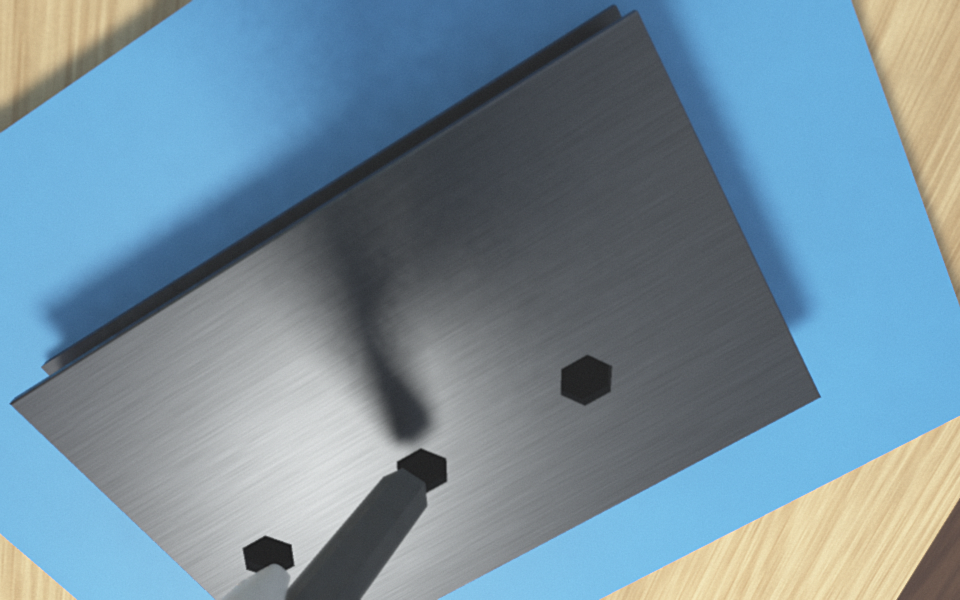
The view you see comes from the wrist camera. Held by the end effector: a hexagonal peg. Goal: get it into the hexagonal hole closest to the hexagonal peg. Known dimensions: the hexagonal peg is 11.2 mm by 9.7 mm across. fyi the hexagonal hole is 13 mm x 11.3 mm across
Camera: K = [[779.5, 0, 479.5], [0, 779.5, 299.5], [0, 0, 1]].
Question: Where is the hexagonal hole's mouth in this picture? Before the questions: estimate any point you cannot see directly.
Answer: [422, 471]
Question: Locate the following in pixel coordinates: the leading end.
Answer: [405, 491]
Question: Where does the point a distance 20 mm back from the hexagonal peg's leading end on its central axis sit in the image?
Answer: [358, 550]
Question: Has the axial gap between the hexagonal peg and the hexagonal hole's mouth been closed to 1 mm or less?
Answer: No
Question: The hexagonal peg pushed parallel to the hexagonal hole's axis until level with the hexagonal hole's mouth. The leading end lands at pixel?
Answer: [405, 458]
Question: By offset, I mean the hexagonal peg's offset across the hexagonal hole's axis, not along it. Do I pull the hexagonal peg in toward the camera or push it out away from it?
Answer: Push it out away from the camera, 3.8 mm.
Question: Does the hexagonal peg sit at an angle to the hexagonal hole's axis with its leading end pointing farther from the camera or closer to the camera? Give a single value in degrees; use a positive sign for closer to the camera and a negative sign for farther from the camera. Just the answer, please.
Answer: -2
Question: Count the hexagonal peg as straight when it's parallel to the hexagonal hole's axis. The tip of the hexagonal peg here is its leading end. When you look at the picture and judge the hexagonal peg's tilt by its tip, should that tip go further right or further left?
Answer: The tip should go further left.
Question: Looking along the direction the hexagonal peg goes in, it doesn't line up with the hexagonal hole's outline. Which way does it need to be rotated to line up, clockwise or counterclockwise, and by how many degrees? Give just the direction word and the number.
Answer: clockwise 4
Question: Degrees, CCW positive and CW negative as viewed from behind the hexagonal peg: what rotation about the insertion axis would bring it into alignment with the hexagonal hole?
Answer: -4°
